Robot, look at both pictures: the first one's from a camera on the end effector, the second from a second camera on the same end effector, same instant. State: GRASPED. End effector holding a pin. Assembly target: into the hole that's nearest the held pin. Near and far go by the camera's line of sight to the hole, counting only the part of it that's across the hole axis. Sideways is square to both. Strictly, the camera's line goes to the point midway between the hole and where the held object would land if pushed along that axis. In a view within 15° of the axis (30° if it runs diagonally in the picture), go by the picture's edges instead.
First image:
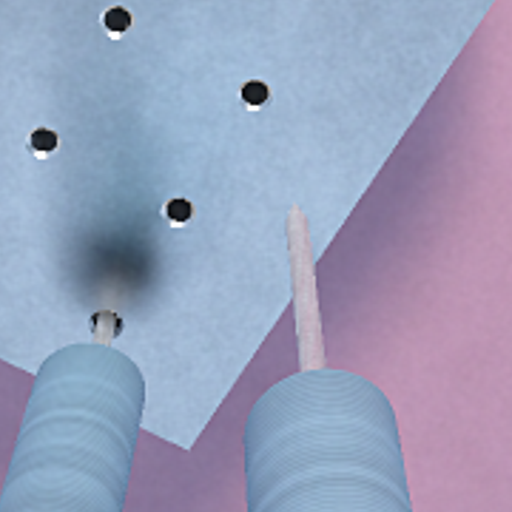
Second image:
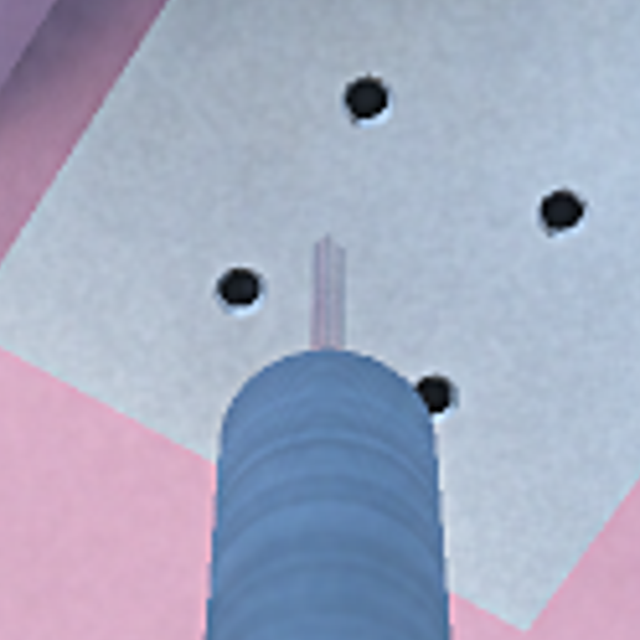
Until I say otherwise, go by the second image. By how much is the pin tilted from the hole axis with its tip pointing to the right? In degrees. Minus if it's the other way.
+6
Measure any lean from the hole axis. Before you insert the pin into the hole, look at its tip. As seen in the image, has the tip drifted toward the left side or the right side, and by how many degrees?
The right side, 6 degrees
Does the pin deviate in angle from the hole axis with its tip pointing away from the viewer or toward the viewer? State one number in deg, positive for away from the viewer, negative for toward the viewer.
+2
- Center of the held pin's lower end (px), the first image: [294, 204]
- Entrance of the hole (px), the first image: [254, 95]
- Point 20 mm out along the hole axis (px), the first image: [238, 203]
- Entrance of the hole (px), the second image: [367, 102]
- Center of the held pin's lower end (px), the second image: [326, 237]
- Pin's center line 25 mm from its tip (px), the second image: [327, 405]
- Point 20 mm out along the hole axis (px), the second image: [408, 208]
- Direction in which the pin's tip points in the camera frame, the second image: [0.11, -0.38, 0.92]
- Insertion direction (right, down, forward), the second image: [0.00, -0.38, 0.93]
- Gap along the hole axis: 21.9 mm
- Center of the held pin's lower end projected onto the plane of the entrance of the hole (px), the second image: [290, 118]
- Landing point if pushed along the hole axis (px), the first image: [305, 85]
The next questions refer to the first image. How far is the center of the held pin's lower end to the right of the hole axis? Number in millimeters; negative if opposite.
+4.9
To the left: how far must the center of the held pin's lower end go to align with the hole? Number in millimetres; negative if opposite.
+4.9
